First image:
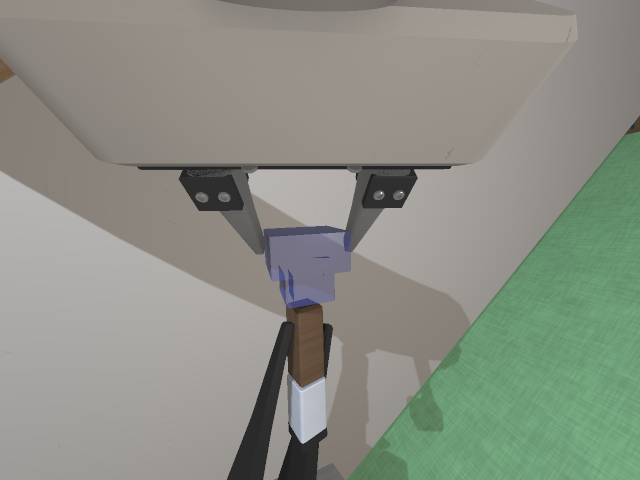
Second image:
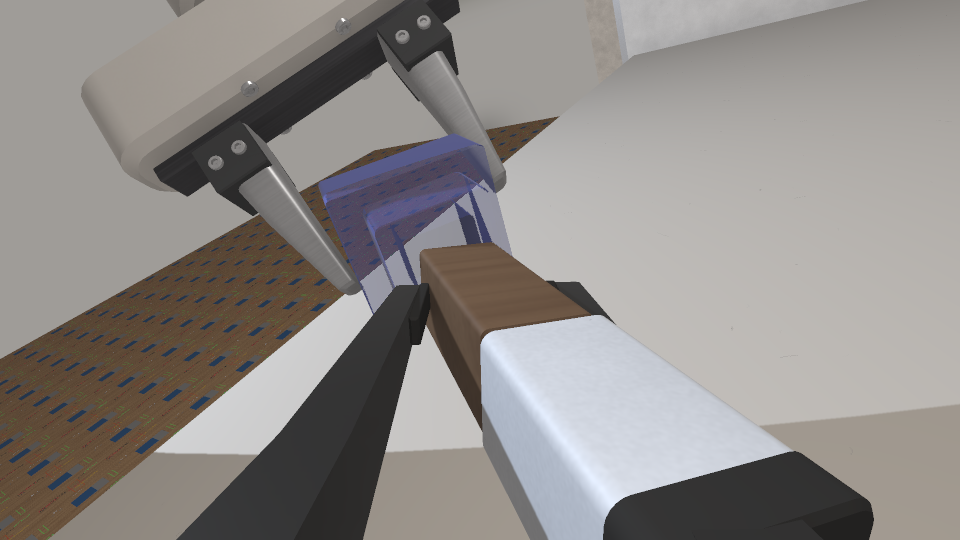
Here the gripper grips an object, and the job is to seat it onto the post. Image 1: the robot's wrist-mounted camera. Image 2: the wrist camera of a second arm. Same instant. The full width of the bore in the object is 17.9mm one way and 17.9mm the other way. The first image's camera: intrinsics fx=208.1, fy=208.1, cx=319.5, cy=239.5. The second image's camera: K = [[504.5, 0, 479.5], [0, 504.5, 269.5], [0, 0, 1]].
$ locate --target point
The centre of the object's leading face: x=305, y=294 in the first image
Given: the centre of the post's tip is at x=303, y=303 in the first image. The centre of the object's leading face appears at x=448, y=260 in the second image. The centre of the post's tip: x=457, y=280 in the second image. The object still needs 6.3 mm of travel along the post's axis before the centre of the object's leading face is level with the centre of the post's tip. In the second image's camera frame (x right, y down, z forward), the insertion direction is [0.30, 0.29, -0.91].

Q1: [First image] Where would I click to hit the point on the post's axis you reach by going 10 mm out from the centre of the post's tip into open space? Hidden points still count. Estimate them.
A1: x=303, y=287
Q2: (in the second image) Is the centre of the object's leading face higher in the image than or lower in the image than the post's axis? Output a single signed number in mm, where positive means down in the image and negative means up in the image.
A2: -3.1
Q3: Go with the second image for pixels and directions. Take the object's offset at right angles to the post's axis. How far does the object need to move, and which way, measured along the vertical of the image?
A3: 3.1 mm toward the bottom
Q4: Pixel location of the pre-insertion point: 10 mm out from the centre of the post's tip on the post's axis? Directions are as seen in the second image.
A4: x=447, y=268
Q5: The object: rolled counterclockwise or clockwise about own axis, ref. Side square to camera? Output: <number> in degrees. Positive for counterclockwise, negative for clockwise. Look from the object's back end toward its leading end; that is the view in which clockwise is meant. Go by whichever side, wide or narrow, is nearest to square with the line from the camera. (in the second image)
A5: 20
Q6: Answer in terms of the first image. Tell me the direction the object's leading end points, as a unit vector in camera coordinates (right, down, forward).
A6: [0.02, 0.99, 0.17]
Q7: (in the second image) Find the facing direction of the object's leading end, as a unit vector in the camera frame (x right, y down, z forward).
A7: [0.36, 0.37, -0.86]
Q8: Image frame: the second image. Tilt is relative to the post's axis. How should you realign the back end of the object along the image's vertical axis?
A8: Tilt it down
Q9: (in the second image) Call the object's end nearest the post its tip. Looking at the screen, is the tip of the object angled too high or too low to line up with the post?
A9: Too low
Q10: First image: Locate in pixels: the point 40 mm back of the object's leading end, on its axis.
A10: x=303, y=230
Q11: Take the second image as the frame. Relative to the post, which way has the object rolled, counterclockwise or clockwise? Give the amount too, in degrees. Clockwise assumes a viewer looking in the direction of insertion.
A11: clockwise, 16 degrees
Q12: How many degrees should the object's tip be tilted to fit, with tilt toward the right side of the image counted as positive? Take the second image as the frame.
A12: -3°
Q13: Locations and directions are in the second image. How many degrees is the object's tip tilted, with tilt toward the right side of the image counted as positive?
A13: 3°
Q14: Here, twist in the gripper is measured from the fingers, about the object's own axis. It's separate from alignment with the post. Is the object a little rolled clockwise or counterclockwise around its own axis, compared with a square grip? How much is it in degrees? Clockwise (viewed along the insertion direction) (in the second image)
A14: counterclockwise, 15 degrees
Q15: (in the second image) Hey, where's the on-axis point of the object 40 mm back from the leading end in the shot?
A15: x=409, y=214
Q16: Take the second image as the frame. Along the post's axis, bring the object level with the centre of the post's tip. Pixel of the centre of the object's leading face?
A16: x=455, y=267
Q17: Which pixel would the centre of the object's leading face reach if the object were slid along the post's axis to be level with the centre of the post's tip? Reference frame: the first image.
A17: x=306, y=304
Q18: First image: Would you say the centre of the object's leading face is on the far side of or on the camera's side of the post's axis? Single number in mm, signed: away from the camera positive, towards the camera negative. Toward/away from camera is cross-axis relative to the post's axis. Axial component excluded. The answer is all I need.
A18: -2.9
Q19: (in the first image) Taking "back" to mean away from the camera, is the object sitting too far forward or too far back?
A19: too far forward
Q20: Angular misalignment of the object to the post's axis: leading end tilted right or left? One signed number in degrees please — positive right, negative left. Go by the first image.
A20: 0
